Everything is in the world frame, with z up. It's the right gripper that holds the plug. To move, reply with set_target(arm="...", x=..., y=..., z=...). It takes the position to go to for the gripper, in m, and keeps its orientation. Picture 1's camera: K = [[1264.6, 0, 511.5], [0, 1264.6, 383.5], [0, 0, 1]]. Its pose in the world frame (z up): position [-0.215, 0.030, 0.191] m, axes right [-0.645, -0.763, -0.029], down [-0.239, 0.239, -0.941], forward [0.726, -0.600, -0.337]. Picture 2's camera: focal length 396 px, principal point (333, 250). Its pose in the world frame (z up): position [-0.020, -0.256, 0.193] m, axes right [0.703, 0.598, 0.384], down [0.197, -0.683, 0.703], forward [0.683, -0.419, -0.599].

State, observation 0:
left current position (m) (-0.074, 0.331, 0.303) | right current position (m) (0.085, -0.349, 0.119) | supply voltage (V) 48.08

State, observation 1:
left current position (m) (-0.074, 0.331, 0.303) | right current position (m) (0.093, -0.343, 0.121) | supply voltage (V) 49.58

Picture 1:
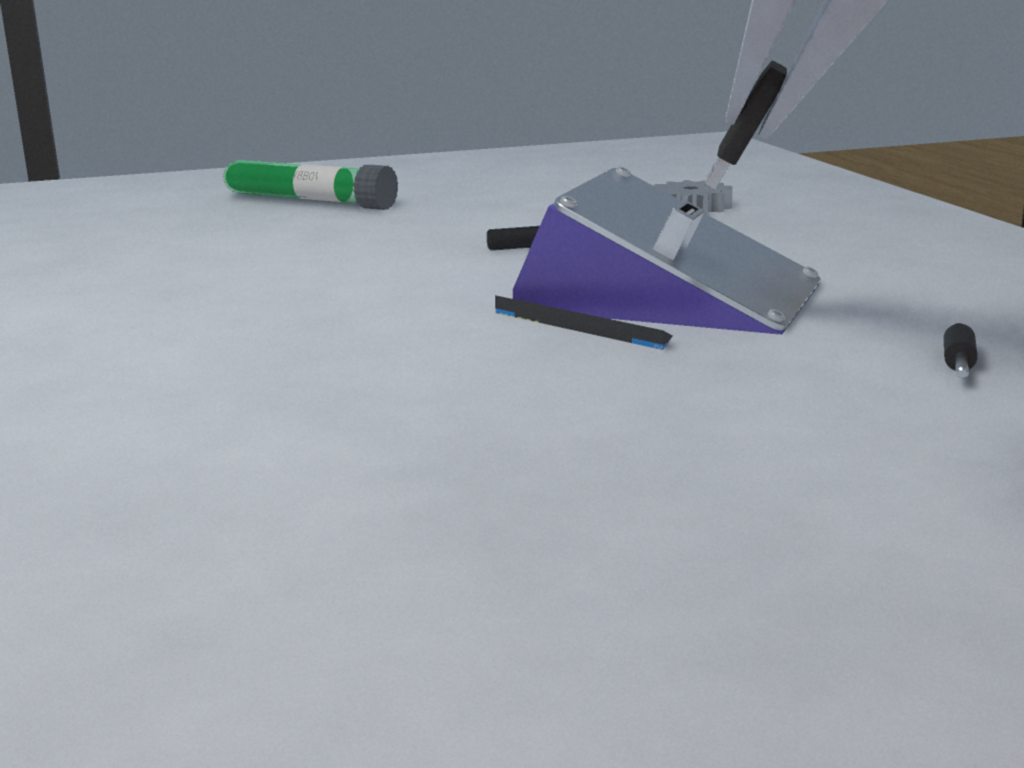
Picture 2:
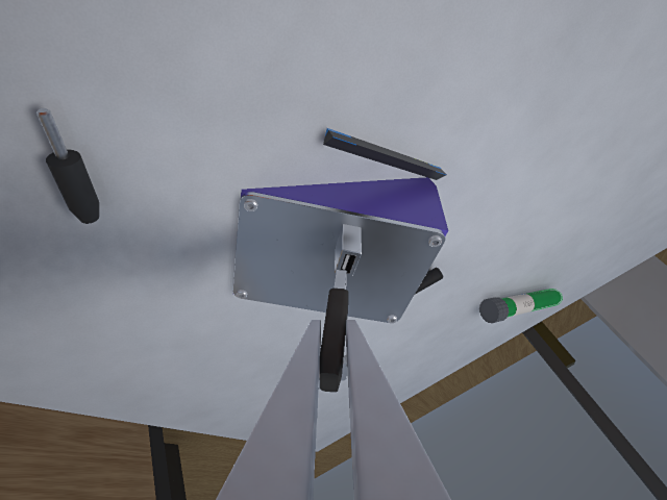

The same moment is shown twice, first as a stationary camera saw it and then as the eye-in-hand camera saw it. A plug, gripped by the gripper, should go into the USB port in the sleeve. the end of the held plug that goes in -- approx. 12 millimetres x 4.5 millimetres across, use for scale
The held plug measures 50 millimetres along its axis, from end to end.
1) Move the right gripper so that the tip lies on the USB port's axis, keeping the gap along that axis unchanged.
set_target(arm="right", x=0.098, y=-0.345, z=0.123)
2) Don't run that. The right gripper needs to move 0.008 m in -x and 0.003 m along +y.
set_target(arm="right", x=0.085, y=-0.340, z=0.121)
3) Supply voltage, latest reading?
49.58 V
